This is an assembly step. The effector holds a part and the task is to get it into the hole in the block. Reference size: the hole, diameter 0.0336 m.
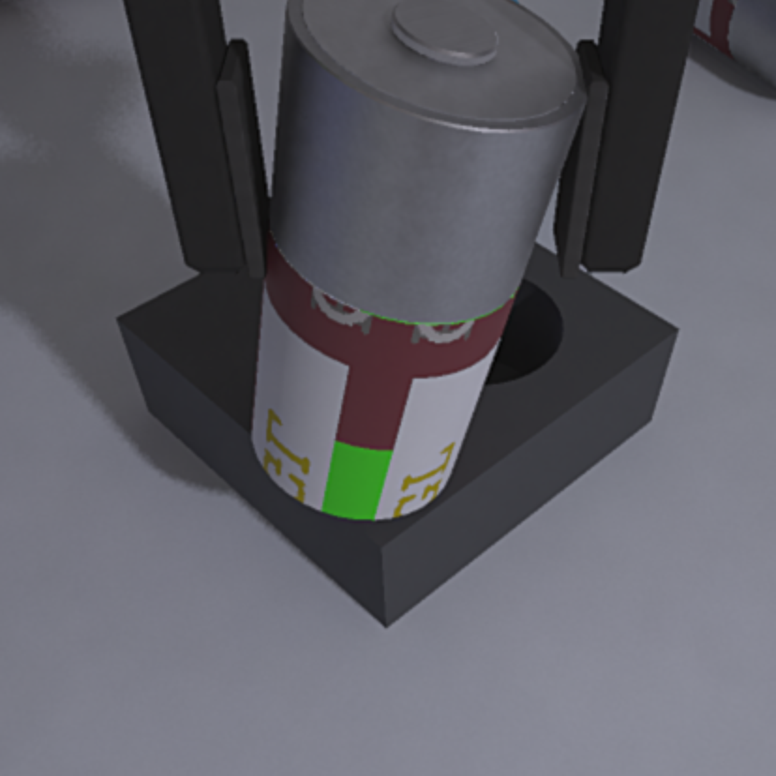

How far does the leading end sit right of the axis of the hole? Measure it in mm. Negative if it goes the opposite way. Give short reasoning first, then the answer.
Leading end at [354, 441], hole at [473, 323]
Gap along the axis ≈ 3.4 mm
Pushed straight in, it lands at [355, 456]
Its miss has a component of 117.8 px left
Scale that way ≈ 5.66 px/mm
Offset = 117.8 / 5.66 = 20.8 mm
Answer: -20.8
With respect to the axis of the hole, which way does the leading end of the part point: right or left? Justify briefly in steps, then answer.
Leading end at [354, 441]
50 mm back along its center line: [420, 140]
If it were straight, that would be at [327, 129]
The difference has a component of 93.0 px right
At about 8.67 px/mm, that's 93.0 / 8.67 = 10.7 mm
Its top leans asin(10.7 / 50) = 12° that way, so its leading end points left
Answer: left
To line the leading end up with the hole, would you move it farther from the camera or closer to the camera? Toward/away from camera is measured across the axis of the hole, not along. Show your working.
Leading end at [354, 441], hole at [473, 323]
Gap along the axis ≈ 3.4 mm
Pushed straight in, it lands at [355, 456]
Its miss has a component of 133.0 px closer to the camera
Scale that way ≈ 3.95 px/mm
Offset = 133.0 / 3.95 = 33.7 mm
Answer: farther
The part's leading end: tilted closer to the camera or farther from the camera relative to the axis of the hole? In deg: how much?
0°
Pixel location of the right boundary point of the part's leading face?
[452, 456]
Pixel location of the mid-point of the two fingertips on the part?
[413, 255]
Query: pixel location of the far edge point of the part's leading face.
[358, 372]
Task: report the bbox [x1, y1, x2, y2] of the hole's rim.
[384, 267, 563, 385]
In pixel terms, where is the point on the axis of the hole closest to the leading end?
[474, 307]
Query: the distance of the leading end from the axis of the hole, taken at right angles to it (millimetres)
39.6 mm
